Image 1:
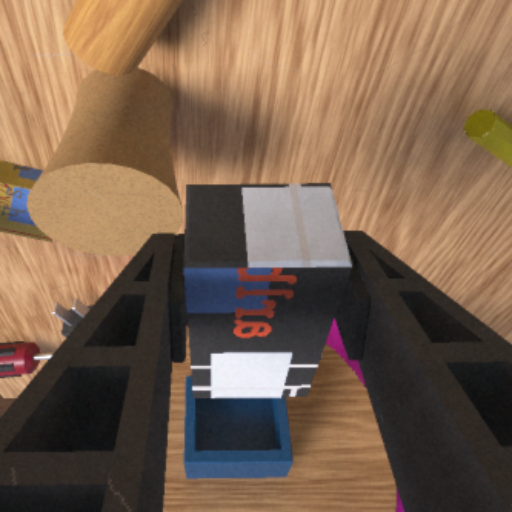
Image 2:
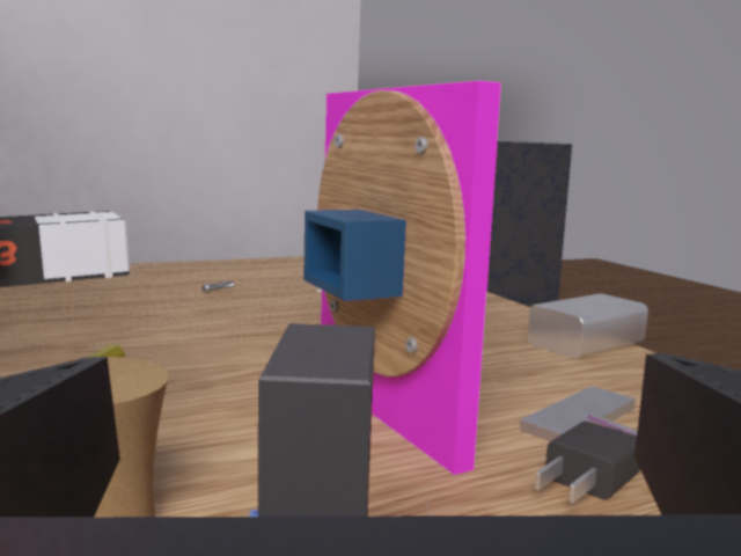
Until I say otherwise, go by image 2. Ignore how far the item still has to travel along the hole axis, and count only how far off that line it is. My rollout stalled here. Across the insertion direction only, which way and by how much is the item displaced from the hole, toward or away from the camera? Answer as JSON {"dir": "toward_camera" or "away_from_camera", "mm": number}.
{"dir": "toward_camera", "mm": 1.5}

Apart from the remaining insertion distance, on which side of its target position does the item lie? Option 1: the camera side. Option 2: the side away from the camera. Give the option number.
1

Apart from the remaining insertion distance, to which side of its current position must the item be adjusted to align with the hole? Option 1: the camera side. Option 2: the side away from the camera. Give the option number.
2

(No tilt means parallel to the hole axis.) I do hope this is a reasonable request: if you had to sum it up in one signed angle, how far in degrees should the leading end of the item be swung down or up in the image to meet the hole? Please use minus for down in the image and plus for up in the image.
-2°

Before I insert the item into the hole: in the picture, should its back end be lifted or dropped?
Lifted

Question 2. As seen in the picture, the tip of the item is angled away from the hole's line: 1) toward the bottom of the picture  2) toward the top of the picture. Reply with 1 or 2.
2

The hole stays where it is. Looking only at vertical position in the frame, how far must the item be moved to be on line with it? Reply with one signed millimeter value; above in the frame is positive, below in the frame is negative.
-7.6 mm
